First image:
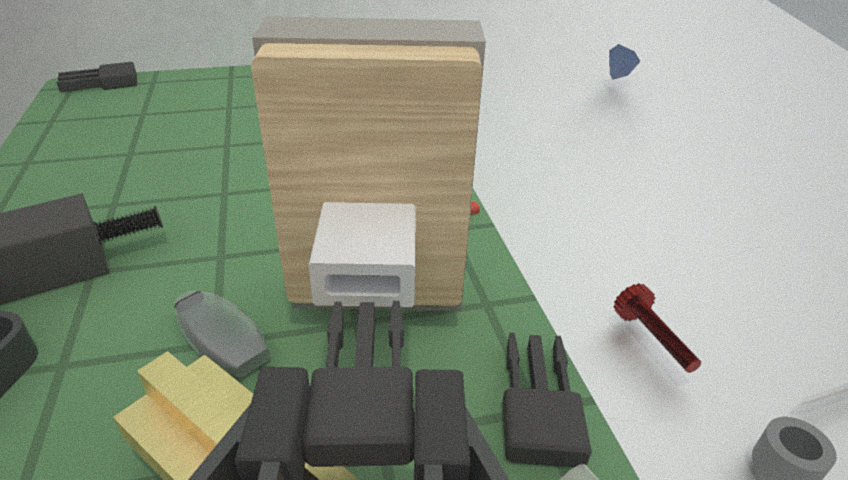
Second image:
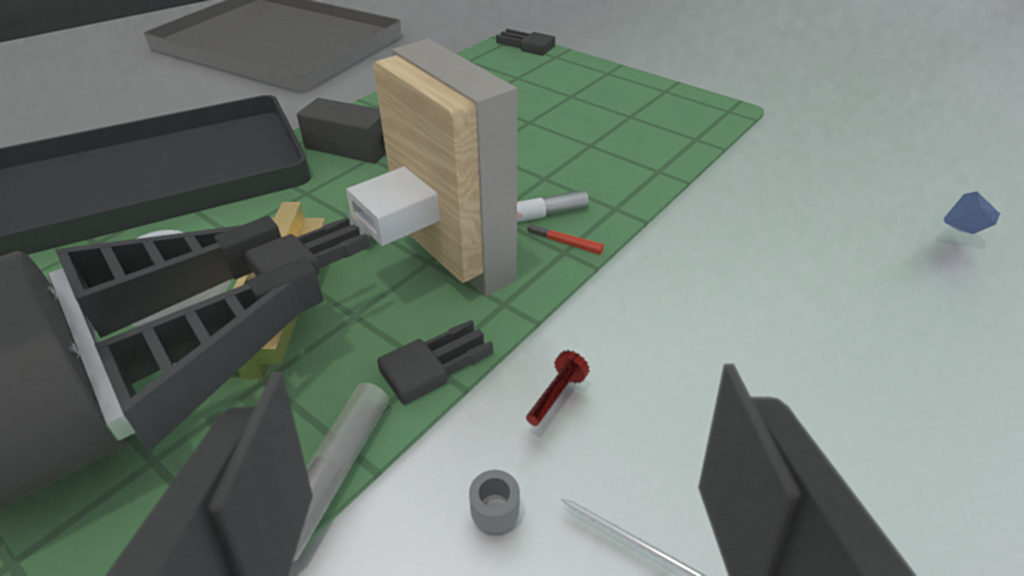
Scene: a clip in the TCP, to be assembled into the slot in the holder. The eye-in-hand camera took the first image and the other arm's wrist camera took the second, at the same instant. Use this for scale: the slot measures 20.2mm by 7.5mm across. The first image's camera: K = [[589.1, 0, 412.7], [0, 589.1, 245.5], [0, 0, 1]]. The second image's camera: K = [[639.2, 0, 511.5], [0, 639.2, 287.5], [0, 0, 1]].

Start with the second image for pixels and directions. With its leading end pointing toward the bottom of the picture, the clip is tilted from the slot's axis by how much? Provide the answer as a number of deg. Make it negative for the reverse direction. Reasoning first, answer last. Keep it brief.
Leading end at (358, 231)
30 mm back along its center line: (292, 259)
If it were straight, that would be at (292, 260)
The difference has a component of 0.8 px toward the top of the picture
At about 2.52 px/mm, that's 0.8 / 2.52 = 0.3 mm
Its rear end leans asin(0.3 / 30) = 1° that way, so its leading end points toward the bottom of the picture
=> 1
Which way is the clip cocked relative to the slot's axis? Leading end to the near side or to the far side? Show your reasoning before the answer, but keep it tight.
If it were straight, the clip would be seen about 73° from end-on
It's seen about 71° from end-on
Its rear end leans 73 - 71 = 2° to the near side, so its leading end points to the far side
=> far side
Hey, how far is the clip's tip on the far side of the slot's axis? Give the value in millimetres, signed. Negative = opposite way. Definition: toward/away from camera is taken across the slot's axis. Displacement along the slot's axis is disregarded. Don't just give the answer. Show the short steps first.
The second image: leading end at (358, 231), slot at (364, 217)
The first image: leading end at (367, 310), slot at (362, 285)
Let g be the gap along the axis, d the offset away from the second image's camera, and s the offset downward in the second image
s ≈ 4.8 mm
In the second image it looks 4.7 mm out along the axis: 0.95 g + 0.31 d = 4.7
In the first image it looks 2.1 mm across the axis (right is positive): -0.71 d + 0.7 s = 2.1
Solving: g = 4.4 mm, d = 1.8 mm
=> 1.8
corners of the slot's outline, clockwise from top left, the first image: (323, 274), (400, 275), (400, 296), (325, 295)
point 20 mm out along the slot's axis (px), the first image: (356, 340)
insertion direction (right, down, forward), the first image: [0.01, -0.61, 0.79]
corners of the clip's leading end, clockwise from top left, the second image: (347, 216), (367, 234), (369, 247), (349, 228)
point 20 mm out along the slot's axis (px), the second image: (320, 235)
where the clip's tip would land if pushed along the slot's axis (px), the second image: (367, 227)
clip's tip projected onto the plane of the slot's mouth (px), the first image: (368, 299)
